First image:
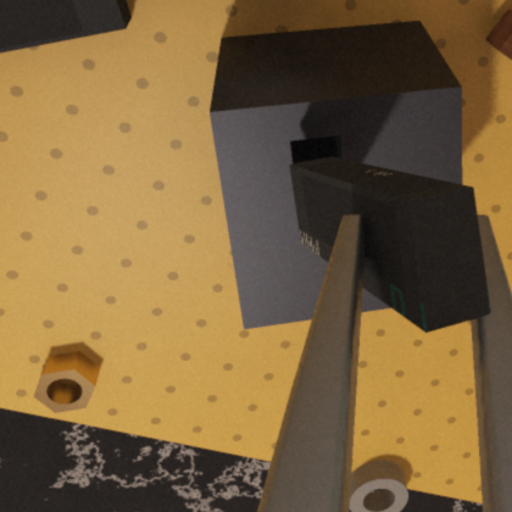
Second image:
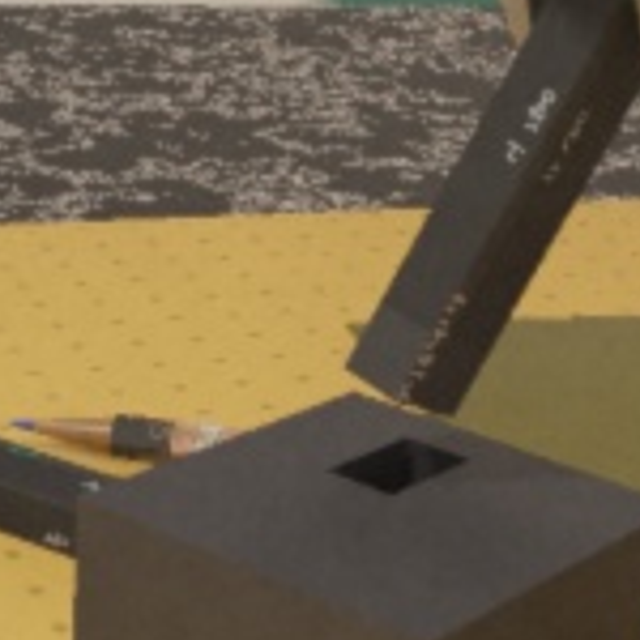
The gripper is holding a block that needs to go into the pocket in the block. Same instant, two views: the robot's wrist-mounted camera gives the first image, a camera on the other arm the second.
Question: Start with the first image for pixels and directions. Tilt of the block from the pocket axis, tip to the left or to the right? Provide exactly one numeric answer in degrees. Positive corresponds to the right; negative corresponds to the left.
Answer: -13

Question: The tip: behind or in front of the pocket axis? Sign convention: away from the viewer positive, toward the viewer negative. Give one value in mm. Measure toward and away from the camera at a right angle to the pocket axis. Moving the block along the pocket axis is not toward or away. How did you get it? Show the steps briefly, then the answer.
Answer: The first image: tip at [316, 199], pocket at [318, 175]
The second image: tip at [398, 393], pocket at [399, 465]
Let g be the gap along the axis, d the offset away from the first image's camera, and s the offset to the right in the first image
s ≈ -1.5 mm
In the first image it looks 6.2 mm out along the axis: 0.48 g + 0.87 d + 0.01 s = 6.2
In the second image it looks 11.6 mm out along the axis: 0.92 g - 0.32 d - 0.2 s = 11.6
Solving: g = 12.4 mm, d = 0.3 mm
So: 0.3

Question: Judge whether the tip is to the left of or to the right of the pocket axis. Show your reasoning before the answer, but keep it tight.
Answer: Tip at [316, 199], pocket at [318, 175]
Gap along the axis ≈ 12.3 mm
Pushed straight in, it lands at [313, 176]
Its miss has a component of 5.4 px to the left
Scale that way ≈ 3.67 px/mm
Offset = 5.4 / 3.67 = 1.5 mm
So: left

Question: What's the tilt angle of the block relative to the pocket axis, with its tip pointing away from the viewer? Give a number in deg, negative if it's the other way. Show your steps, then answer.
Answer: Tip at [316, 199]
50 mm back along its center line: [378, 227]
If it were straight, that would be at [332, 326]
The difference has a component of 75.9 px toward the viewer
At about 4.1 px/mm, that's 75.9 / 4.1 = 18.5 mm
Its back end leans asin(18.5 / 50) = 22° that way, so its tip points away from the viewer
So: 22
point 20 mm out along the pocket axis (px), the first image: [323, 213]
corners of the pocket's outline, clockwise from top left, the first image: [289, 140], [340, 135], [345, 207], [298, 213]
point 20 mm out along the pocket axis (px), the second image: [412, 350]
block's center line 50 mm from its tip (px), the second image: [554, 117]
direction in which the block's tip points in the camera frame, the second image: [-0.48, 0.85, 0.24]
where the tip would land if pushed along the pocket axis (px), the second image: [391, 463]

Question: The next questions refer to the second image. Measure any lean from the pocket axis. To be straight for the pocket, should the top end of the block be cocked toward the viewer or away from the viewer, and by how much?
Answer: Toward the viewer, 12°
